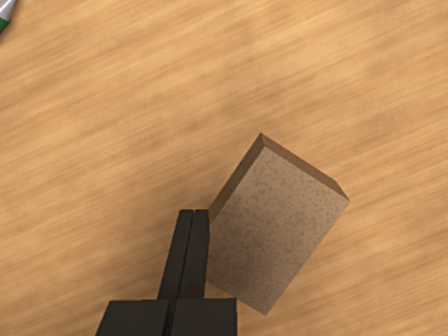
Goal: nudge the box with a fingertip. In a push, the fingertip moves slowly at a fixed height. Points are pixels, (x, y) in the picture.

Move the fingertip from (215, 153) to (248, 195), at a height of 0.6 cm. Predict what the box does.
It slides along with almost no turn.

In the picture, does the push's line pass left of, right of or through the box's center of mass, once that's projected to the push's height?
Through it

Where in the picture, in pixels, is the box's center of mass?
(263, 221)

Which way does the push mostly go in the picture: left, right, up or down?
down
